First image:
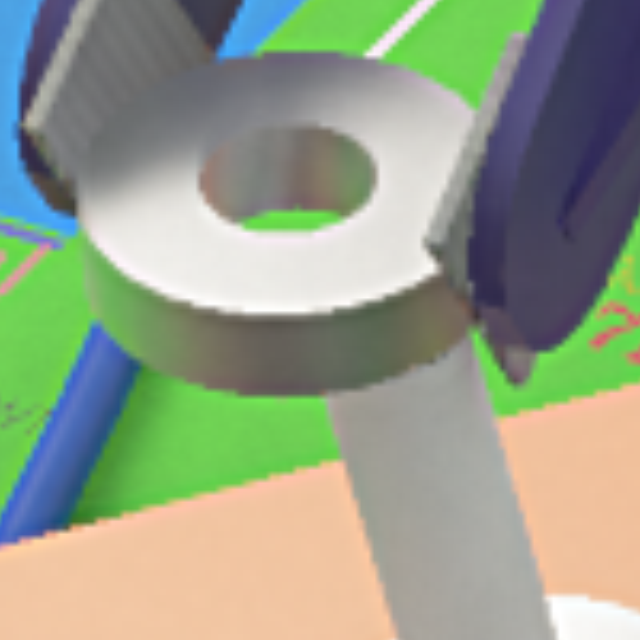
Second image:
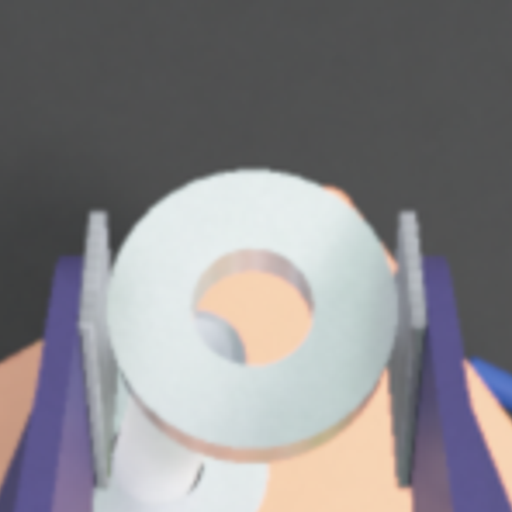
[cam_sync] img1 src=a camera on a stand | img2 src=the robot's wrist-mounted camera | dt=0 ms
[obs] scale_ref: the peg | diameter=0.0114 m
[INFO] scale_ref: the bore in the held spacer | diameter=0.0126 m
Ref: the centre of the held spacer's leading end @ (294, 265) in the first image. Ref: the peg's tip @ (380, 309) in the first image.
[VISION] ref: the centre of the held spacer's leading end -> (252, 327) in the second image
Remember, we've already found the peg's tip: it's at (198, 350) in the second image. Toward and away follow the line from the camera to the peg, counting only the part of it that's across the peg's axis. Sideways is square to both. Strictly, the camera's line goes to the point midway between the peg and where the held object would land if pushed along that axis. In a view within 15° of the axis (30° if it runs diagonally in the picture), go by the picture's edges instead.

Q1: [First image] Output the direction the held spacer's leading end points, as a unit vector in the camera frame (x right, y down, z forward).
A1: [0.07, 0.86, 0.51]
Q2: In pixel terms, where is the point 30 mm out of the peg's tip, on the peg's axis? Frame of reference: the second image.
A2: (242, 235)
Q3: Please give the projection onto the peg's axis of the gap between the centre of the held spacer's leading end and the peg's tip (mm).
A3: 4.2 mm
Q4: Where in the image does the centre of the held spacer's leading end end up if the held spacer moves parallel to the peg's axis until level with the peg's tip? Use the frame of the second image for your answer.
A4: (246, 341)
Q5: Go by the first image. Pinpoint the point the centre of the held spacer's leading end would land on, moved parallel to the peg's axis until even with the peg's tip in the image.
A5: (307, 311)
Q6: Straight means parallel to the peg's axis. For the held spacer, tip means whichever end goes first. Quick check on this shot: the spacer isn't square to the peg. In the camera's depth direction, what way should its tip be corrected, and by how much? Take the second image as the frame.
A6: Toward the camera, 7.7°
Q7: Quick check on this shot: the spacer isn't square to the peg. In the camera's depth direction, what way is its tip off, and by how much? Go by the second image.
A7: Away from the camera, 7.7°
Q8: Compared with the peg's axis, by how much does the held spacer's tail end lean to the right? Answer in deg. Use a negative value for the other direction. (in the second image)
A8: -7.2
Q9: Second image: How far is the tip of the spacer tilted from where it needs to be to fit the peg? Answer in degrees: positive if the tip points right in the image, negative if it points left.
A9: +7.2°
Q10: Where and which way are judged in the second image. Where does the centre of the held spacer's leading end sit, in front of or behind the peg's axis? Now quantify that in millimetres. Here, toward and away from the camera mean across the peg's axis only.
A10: Behind, 3.1 mm
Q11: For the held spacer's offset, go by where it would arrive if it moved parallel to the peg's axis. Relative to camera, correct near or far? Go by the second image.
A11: Near
